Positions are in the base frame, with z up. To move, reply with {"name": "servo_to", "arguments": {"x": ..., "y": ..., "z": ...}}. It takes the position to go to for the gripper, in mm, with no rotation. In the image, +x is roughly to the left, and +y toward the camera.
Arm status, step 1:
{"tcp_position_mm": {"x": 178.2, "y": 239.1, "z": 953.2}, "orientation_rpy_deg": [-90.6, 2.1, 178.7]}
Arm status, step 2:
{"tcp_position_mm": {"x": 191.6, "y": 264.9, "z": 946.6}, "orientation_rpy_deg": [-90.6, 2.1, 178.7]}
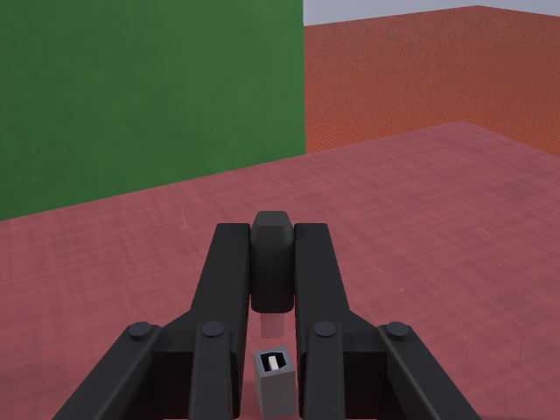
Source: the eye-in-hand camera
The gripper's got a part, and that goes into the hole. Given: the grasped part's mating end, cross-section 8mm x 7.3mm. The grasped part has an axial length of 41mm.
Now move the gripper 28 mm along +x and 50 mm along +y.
{"name": "servo_to", "arguments": {"x": 219.6, "y": 314.9, "z": 946.6}}
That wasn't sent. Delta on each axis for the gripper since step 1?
{"x": 13.4, "y": 25.8, "z": -6.6}
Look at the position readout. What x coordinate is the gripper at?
191.6 mm
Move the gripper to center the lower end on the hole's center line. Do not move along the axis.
{"name": "servo_to", "arguments": {"x": 192.0, "y": 260.8, "z": 946.6}}
